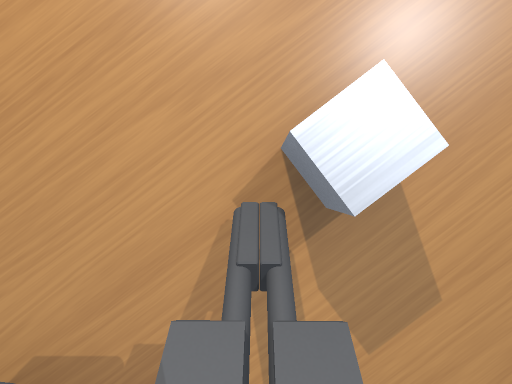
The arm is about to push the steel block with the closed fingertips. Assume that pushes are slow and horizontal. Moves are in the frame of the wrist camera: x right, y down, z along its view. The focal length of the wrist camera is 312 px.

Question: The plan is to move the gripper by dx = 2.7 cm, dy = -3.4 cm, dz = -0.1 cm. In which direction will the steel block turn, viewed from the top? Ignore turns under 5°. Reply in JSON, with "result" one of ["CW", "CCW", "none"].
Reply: {"result": "CW"}
